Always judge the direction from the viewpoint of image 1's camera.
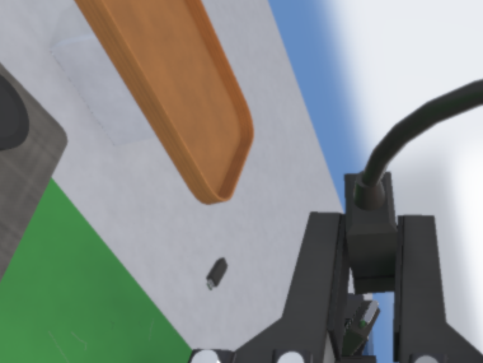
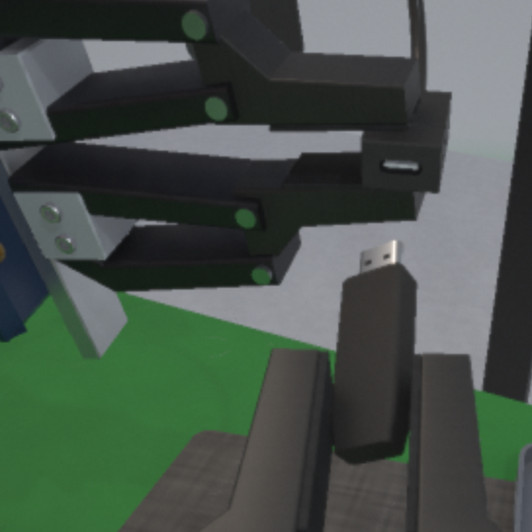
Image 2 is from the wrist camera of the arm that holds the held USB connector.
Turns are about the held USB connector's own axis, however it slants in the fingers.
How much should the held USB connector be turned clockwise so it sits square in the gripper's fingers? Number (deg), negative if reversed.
-28
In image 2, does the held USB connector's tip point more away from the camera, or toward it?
Away
